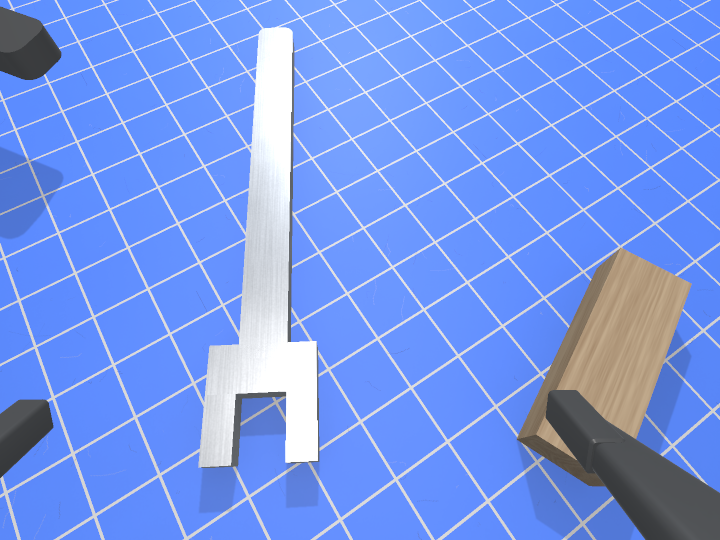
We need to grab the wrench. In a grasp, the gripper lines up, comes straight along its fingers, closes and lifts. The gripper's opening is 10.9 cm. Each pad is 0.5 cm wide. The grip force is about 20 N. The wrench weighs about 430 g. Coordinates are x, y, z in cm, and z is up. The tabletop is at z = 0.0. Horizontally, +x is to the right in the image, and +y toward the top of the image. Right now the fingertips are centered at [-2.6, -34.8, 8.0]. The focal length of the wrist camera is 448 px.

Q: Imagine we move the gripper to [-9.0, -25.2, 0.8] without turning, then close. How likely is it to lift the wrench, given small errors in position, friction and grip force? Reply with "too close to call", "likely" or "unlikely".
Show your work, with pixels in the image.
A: Open fingertips: [65, 214] and [306, 213]
Their height above the table: 0.8 cm
Way in: clear.
The fingers overlap it by 0.6 cm from their tips.
Width at the pads: 1.8 cm
Once gripped, the pads press on it head-on.
Weight: about 430 g
Center of mass: [270, 220]
The pads can hold that.
Answer: likely

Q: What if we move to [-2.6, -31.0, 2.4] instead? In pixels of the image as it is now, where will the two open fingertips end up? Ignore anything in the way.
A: [174, 325] and [468, 321]

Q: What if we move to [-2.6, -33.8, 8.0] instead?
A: [63, 365] and [535, 358]

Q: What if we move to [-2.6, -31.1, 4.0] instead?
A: [154, 313] and [477, 309]

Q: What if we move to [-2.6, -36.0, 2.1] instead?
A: [150, 474] and [481, 466]

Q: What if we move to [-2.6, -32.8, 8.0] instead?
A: [77, 323] and [531, 317]
